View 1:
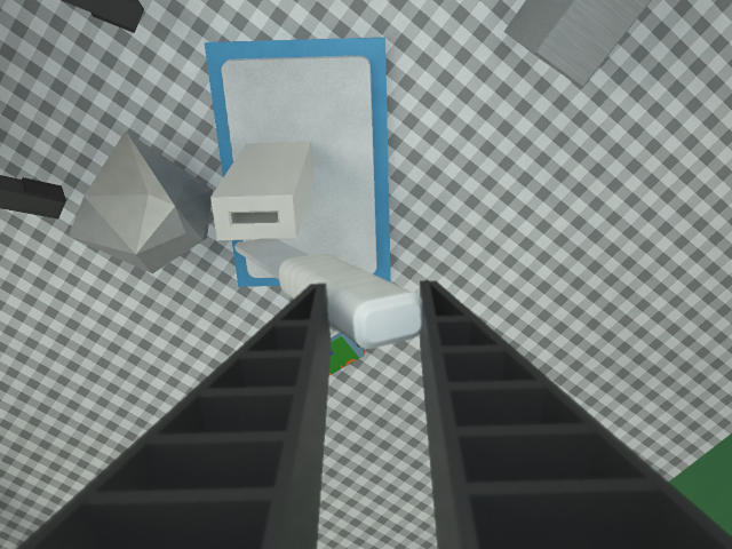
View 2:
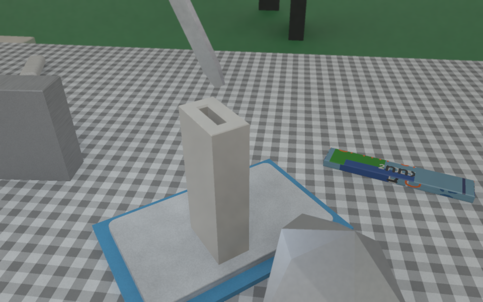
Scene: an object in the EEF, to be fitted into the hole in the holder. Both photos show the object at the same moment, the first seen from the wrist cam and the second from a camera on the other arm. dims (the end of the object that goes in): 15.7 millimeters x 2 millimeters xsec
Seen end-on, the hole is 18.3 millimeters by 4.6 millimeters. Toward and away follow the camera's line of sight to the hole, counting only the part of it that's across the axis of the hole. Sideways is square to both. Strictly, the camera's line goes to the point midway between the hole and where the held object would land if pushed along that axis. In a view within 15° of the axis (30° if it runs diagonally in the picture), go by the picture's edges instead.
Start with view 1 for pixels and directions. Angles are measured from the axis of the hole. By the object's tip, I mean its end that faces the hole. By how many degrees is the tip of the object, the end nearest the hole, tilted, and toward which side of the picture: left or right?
16° to the left
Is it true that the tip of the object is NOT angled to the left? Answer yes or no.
no
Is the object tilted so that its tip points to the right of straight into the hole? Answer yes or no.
no
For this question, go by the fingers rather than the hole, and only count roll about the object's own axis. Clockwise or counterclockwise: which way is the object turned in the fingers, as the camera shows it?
counterclockwise
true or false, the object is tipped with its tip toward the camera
false
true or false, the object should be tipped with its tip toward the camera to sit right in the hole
true
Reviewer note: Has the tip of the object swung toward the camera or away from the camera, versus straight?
The tip has swung 24° away from the camera.
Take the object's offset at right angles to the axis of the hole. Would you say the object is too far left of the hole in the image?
No
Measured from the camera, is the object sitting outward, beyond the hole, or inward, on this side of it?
Outward
